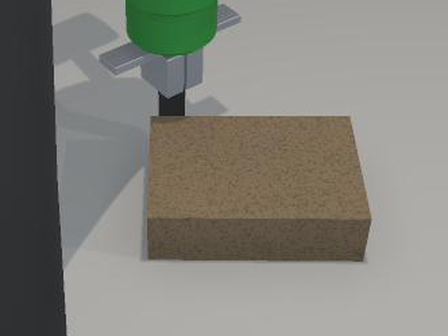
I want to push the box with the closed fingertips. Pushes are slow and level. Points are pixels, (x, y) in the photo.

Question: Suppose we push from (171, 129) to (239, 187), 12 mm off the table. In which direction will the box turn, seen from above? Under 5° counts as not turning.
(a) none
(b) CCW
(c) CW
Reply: b
